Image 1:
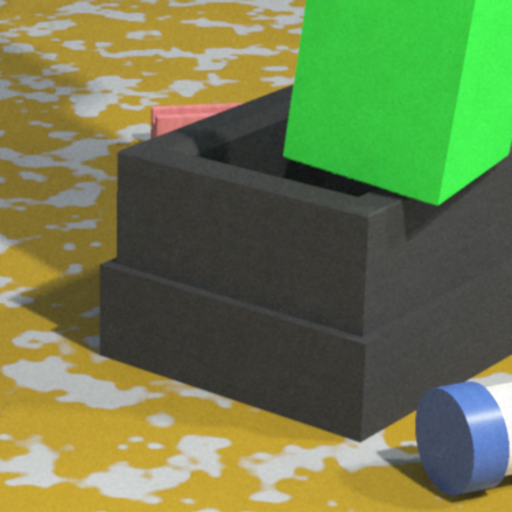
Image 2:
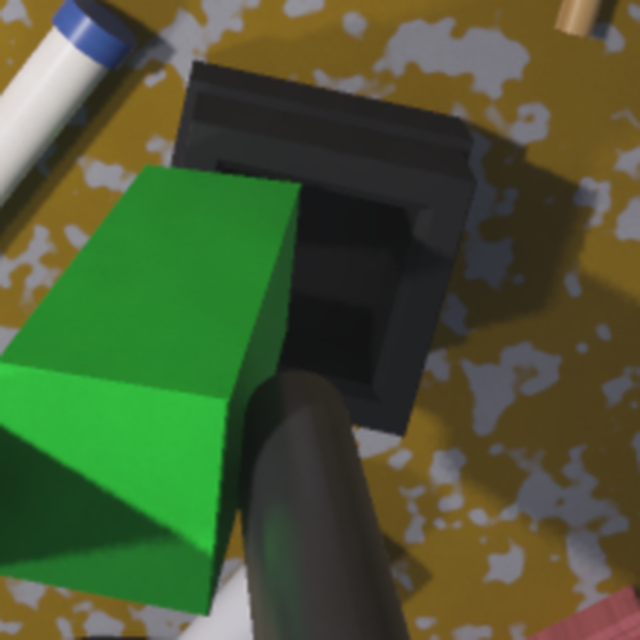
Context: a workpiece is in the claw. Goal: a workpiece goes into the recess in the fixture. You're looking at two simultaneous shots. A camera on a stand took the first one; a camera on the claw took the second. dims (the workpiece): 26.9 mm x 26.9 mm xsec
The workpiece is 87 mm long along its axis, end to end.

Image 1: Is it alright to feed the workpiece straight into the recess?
No. Swing the workpiece's rear end 6° to the left and 4° away from the viewer, pivoting on its tip. Turn it 8° clockwise, as seen from its rear end. Move the workpiece 11 mm to the left and 12 mm away from the viewer. Then guide it straight in.
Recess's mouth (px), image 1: (326, 143)
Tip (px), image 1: (396, 157)
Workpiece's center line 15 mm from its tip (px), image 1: (411, 69)
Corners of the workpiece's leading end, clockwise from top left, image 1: (282, 157), (358, 111), (508, 156), (437, 207)
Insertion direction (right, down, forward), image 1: [0.02, 0.92, 0.40]
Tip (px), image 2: (216, 247)
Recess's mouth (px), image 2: (300, 282)
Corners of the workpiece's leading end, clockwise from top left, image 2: (146, 163), (300, 183), (286, 330), (135, 307)
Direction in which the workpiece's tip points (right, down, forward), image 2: [0.24, -0.21, 0.95]
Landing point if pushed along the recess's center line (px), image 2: (216, 243)
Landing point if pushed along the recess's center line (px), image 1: (395, 169)
